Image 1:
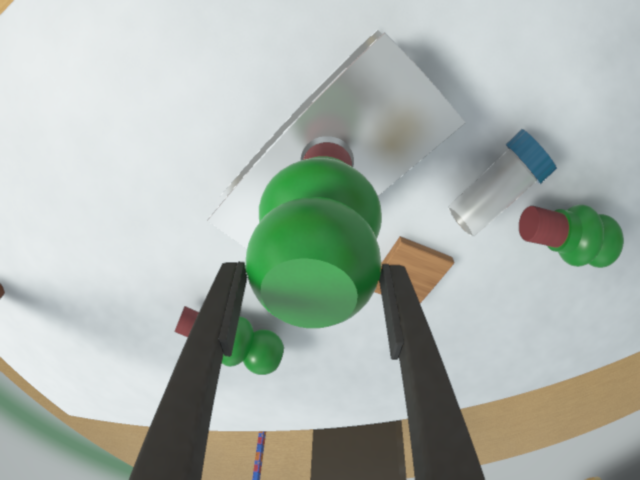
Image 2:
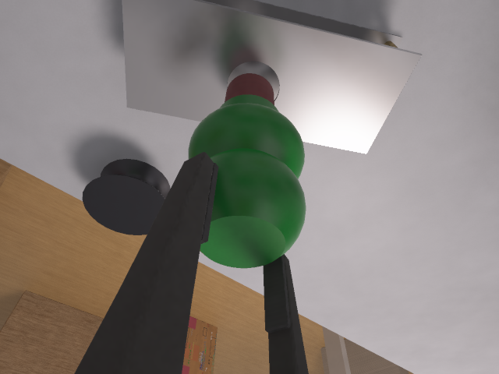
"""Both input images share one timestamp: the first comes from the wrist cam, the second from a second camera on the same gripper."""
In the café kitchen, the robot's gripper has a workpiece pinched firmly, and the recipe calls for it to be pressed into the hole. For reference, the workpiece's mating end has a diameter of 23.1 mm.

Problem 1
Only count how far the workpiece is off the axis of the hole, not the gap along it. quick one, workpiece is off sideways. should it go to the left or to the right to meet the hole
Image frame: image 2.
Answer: to the right
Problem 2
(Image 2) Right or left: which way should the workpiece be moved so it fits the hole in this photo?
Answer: right
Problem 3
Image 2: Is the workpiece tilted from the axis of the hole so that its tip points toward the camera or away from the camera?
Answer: toward
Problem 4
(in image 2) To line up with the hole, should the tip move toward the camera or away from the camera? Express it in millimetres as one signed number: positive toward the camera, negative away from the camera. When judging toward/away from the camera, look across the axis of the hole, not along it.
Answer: 0.6
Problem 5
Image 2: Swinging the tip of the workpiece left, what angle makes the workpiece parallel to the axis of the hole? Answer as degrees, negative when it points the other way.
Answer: 1
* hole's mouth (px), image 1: (327,161)
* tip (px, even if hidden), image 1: (327,164)
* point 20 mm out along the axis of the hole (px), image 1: (326,179)
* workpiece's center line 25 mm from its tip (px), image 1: (324,187)
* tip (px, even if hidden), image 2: (250,95)
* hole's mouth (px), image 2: (253,87)
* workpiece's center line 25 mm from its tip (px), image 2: (248,123)
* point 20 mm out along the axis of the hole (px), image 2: (253,106)
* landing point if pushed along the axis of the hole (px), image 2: (250,88)
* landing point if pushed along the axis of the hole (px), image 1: (327,158)
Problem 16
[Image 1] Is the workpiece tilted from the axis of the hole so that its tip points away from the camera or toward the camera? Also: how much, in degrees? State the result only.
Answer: 2° away
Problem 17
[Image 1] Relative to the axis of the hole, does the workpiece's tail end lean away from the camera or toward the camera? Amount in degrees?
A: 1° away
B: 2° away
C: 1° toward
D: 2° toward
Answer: D
